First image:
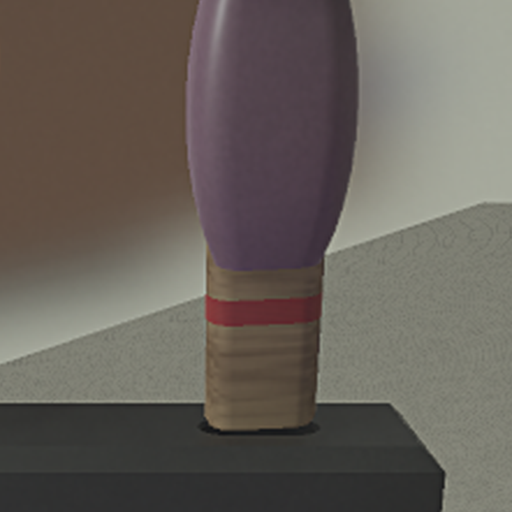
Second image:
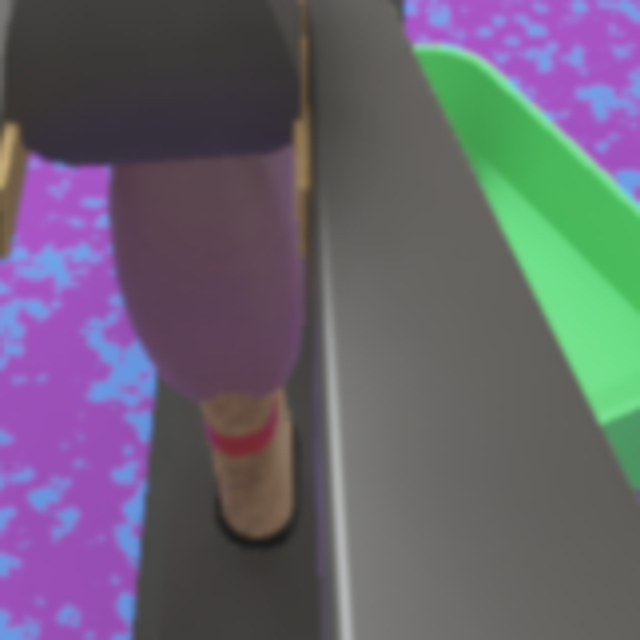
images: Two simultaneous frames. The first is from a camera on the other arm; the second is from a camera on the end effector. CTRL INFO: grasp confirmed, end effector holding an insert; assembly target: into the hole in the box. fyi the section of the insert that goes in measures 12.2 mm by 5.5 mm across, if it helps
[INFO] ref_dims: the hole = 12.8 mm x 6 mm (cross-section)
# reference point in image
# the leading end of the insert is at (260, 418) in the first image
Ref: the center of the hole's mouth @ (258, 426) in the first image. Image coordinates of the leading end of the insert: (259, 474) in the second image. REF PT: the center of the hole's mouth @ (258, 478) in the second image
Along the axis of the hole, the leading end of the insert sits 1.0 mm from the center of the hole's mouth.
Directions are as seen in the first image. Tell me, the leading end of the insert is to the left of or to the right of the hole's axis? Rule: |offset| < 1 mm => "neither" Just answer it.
neither

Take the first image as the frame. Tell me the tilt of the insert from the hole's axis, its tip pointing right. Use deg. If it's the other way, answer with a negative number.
1

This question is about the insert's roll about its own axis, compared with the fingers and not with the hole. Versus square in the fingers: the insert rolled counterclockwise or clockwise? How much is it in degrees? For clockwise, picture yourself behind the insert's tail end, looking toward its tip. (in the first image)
0 degrees

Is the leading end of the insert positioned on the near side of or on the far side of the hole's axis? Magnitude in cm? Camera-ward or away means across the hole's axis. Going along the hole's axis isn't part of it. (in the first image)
0.00 cm

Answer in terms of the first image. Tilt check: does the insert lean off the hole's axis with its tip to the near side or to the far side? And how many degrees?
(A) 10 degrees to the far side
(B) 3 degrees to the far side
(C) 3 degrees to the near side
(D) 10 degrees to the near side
A

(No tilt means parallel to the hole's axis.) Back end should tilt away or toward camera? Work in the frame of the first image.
away
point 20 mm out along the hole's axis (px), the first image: (266, 242)
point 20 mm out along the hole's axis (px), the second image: (275, 342)
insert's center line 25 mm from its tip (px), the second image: (221, 288)
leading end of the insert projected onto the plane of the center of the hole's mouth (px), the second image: (258, 480)
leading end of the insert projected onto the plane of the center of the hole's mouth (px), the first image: (259, 426)
